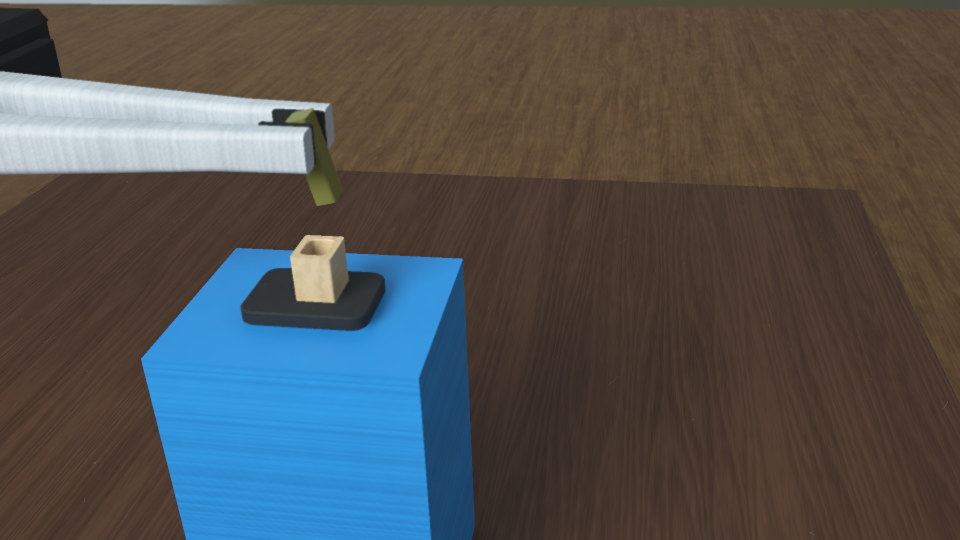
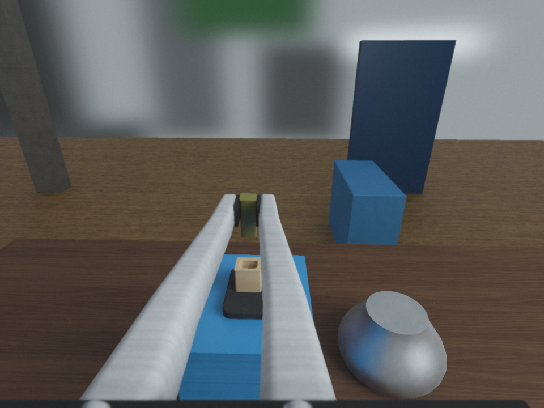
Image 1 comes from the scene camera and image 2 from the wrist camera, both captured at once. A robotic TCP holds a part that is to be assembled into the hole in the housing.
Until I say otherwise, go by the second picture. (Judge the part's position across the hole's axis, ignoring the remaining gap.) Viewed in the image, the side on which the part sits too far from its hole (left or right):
Right
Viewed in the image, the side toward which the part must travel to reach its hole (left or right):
Left
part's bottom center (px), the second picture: [249, 233]
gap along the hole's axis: 17.0 mm
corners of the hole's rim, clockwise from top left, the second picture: [240, 259], [257, 260], [256, 268], [239, 267]
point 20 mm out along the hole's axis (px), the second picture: [247, 234]
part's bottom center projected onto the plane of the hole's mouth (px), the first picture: [336, 248]
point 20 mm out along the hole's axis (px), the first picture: [309, 187]
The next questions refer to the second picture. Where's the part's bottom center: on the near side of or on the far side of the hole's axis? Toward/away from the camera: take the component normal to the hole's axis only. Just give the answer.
far side
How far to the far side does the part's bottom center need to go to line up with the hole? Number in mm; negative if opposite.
-6.0
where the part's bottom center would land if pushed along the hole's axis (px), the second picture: [249, 257]
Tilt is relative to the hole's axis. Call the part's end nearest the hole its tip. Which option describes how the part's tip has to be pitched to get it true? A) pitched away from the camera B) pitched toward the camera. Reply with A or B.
B
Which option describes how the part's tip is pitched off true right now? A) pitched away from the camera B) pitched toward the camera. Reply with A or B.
A
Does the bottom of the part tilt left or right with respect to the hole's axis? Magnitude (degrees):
1 degree left
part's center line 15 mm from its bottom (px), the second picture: [248, 213]
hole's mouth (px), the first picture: [317, 246]
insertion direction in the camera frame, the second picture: [0.00, 0.91, 0.41]
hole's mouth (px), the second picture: [248, 263]
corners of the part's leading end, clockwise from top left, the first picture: [324, 193], [344, 189], [336, 202], [315, 206]
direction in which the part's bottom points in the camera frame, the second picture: [-0.03, 0.80, 0.60]
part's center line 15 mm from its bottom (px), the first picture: [313, 152]
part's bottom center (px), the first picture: [330, 197]
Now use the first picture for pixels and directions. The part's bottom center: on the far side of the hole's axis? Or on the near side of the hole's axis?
near side
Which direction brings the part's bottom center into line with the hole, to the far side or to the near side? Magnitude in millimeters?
2.4 mm to the far side
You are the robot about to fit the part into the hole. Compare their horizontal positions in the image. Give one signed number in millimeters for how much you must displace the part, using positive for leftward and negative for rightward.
+5.6 mm
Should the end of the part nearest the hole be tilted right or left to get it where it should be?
left
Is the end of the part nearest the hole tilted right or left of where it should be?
right
